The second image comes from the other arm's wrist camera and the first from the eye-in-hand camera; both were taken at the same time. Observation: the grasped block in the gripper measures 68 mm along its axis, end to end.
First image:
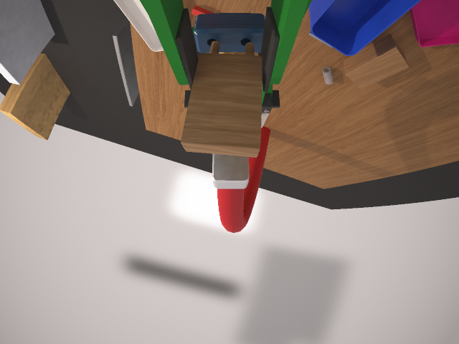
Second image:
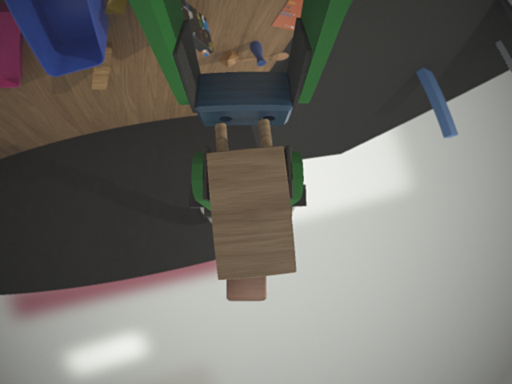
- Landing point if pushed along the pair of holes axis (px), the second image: [241, 118]
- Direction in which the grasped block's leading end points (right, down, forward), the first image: [0.11, -0.96, 0.26]
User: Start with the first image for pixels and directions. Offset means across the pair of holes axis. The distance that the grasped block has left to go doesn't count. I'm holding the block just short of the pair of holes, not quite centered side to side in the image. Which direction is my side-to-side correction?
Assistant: Leftward.
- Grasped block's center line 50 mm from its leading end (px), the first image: [224, 114]
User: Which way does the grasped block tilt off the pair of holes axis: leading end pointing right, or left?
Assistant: Right
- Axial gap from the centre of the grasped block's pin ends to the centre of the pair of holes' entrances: 1.6 mm
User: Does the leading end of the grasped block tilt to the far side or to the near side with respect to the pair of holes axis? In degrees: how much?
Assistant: Far side, 0.6°
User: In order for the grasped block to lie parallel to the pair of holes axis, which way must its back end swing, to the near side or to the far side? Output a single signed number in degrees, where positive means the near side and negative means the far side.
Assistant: -0.6
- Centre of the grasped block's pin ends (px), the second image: [241, 122]
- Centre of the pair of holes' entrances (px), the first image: [228, 42]
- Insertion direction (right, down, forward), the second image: [-0.01, -0.99, 0.11]
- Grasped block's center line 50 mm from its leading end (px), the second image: [253, 233]
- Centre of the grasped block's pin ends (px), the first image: [233, 43]
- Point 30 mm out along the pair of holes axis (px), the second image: [247, 183]
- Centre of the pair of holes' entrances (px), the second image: [247, 118]
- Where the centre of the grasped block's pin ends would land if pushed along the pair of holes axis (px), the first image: [232, 42]
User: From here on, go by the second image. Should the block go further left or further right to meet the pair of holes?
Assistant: right
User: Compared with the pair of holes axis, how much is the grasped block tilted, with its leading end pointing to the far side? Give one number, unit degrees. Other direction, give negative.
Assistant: -0.6
